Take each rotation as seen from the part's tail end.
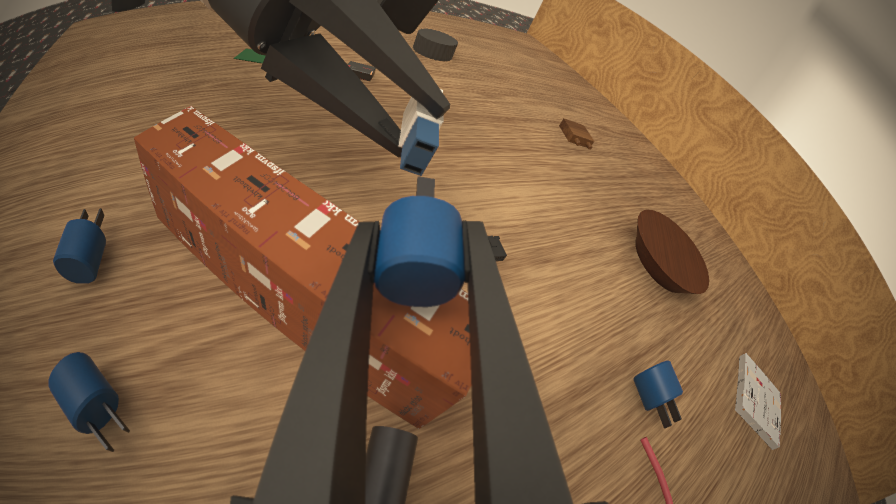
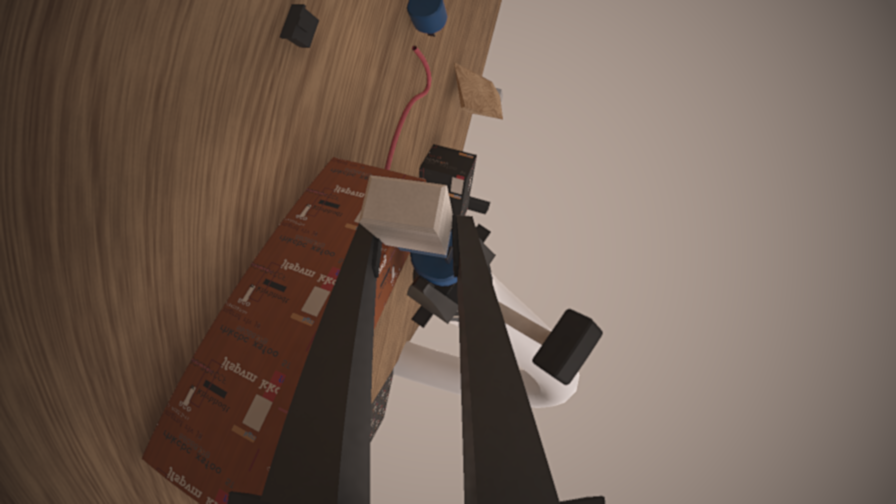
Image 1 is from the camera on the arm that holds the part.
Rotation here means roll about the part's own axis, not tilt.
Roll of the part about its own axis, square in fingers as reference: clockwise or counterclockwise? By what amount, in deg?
clockwise, 12 degrees
